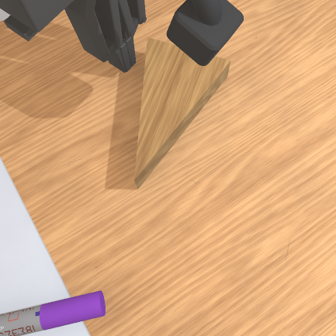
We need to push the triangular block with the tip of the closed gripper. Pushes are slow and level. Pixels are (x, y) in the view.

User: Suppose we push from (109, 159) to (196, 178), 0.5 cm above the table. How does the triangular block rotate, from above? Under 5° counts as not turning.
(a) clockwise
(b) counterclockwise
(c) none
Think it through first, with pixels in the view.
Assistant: In the view, it goes mostly right.
The center of mass is at (172, 95). Projected to the push's height, it's at (172, 100).
The push's line passes below the center of mass.
Pushing right, below the center of mass, turns it counterclockwise.
Answer: b
